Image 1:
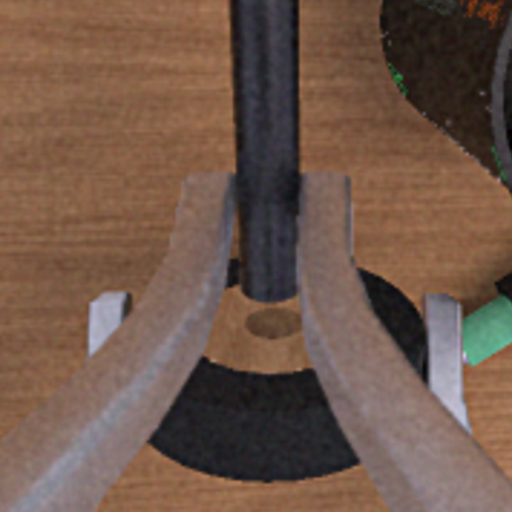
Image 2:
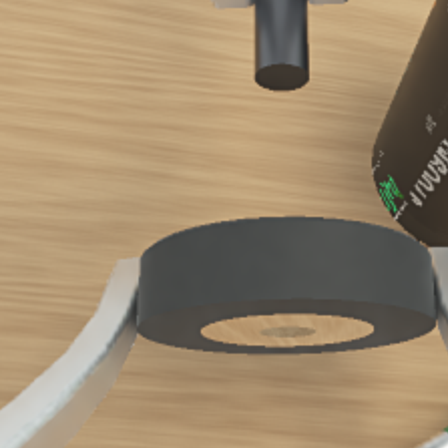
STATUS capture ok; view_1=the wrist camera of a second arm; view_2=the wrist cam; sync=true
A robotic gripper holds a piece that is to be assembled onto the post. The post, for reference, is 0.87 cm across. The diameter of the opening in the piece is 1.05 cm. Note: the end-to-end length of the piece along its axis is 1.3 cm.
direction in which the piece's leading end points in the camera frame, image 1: [0.00, -0.92, -0.40]
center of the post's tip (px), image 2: (282,78)
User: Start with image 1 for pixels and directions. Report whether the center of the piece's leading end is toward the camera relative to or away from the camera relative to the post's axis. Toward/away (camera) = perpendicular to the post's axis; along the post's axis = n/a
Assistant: away
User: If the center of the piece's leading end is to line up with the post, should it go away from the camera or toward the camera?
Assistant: toward
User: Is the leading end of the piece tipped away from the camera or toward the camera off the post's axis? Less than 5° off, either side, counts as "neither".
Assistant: neither
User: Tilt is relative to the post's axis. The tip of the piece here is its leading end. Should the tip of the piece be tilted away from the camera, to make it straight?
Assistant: No
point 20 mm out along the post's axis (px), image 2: (283,198)
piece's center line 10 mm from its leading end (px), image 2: (287,316)
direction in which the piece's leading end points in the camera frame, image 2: [-0.02, -0.96, 0.28]
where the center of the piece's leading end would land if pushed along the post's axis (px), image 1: (271,203)
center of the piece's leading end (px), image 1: (274,322)
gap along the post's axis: 23.4 mm
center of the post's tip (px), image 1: (271,286)
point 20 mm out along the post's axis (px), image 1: (274,400)
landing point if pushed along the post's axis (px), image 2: (285,146)
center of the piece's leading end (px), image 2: (287,263)
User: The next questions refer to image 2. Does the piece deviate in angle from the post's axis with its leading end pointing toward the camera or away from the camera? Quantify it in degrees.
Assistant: 2° away
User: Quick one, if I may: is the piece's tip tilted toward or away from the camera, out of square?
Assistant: Away
